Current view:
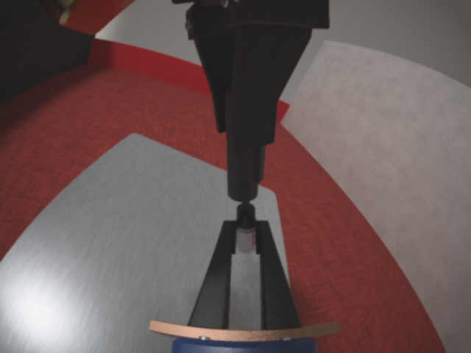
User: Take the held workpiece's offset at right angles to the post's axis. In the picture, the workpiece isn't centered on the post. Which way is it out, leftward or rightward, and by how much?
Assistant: Leftward, 1.7 mm
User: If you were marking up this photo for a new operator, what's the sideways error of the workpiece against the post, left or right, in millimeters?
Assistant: Left, 1.7 mm
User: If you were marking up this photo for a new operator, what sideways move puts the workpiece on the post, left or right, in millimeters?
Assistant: Right, 1.7 mm
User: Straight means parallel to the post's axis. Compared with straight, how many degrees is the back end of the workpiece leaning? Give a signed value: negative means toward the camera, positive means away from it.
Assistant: +4.9°
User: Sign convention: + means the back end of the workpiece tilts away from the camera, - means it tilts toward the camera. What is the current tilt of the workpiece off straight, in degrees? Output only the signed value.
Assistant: +4.9
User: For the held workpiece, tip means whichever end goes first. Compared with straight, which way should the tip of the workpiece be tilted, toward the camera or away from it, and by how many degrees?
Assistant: Away from the camera, 4.9°
